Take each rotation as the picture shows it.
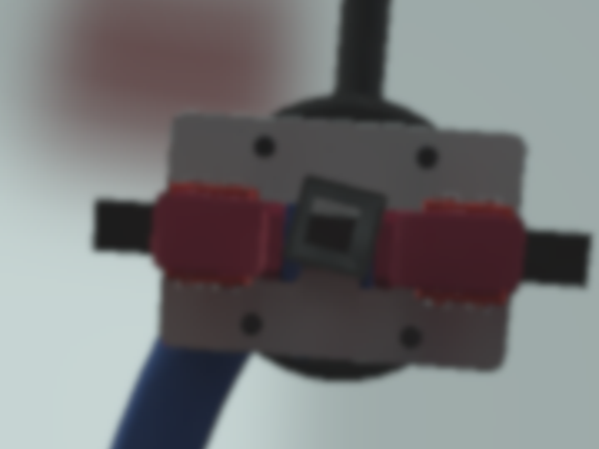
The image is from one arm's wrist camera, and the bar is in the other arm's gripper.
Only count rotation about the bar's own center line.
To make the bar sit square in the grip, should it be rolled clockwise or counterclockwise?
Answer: Counterclockwise

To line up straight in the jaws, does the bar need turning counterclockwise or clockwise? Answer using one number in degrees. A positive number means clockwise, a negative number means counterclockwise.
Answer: -11
